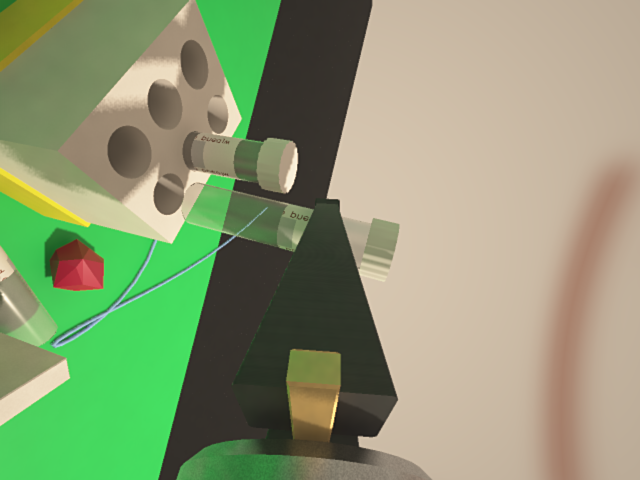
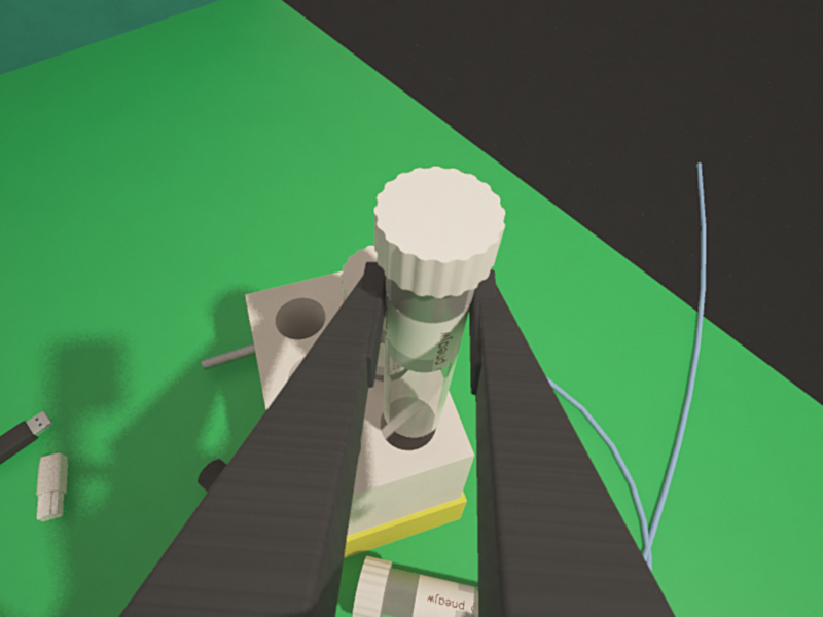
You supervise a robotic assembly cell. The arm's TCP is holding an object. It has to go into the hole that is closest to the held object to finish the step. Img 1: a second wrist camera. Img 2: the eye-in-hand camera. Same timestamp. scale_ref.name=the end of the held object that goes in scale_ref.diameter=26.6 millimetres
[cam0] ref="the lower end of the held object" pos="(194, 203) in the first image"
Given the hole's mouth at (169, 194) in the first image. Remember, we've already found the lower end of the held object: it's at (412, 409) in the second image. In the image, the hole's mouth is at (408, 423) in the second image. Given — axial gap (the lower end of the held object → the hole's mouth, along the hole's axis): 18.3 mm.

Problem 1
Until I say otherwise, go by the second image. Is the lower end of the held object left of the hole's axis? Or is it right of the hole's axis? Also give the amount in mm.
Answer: right, 1.8 mm
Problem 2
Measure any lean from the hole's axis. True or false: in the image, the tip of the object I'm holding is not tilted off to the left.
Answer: False
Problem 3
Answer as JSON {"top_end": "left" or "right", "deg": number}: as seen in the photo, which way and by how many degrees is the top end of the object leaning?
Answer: {"top_end": "right", "deg": 2}
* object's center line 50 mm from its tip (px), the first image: (267, 221)
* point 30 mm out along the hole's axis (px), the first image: (210, 203)
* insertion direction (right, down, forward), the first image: [-0.95, -0.22, 0.20]
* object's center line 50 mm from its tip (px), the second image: (420, 355)
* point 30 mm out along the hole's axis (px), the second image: (408, 396)
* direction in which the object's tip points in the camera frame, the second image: [-0.05, 0.56, 0.83]
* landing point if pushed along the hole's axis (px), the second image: (412, 425)
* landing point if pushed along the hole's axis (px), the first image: (169, 197)
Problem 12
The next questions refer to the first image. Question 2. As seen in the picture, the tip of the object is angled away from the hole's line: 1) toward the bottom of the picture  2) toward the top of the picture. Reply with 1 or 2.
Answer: 2
